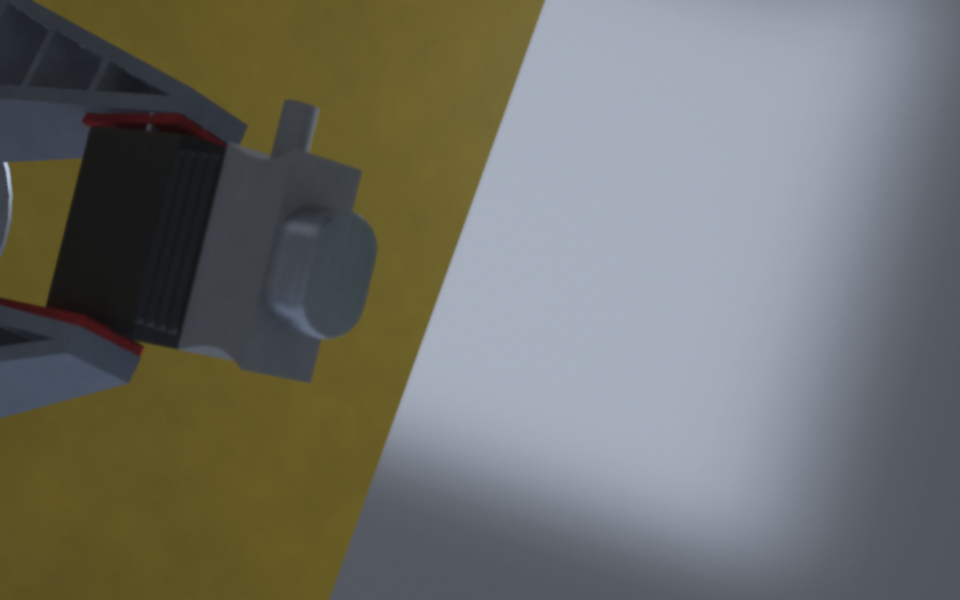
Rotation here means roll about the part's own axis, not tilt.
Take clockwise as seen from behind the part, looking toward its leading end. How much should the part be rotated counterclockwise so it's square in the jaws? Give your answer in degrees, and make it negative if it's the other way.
+14

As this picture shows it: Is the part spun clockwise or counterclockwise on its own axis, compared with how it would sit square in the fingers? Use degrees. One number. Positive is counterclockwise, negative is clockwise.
+14

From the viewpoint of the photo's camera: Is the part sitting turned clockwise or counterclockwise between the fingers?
counterclockwise
